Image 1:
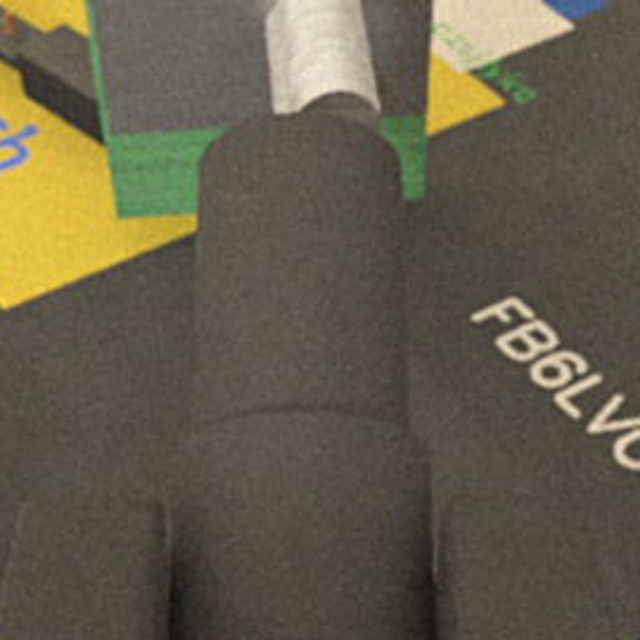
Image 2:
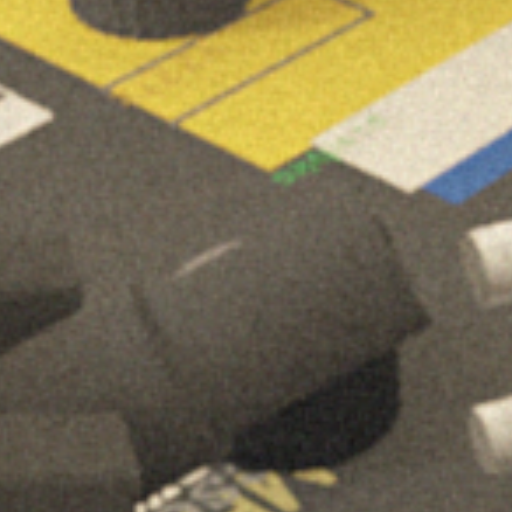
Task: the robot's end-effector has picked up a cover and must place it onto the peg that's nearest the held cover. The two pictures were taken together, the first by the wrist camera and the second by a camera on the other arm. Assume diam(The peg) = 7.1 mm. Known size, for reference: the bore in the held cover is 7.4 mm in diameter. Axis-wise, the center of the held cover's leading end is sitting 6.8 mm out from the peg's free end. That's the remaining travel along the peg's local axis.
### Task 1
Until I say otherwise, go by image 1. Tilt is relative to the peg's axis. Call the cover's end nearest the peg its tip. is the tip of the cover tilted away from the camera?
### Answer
no
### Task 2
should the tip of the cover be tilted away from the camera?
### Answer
yes
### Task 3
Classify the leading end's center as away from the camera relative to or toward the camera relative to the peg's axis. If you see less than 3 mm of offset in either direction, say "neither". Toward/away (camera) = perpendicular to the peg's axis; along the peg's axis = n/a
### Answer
neither
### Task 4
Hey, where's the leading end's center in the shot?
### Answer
[299, 169]
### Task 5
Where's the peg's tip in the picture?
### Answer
[336, 130]
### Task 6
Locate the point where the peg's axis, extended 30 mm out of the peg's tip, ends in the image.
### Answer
[376, 400]
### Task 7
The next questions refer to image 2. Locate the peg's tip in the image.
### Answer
[475, 269]
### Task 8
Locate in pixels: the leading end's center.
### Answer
[395, 252]
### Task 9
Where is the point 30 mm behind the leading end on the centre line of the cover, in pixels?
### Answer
[122, 402]
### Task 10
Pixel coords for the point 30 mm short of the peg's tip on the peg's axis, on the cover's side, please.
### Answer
[168, 342]
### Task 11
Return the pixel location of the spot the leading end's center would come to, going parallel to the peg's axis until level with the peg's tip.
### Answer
[461, 237]
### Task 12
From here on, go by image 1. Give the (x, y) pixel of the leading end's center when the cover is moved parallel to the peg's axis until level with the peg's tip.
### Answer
[293, 116]
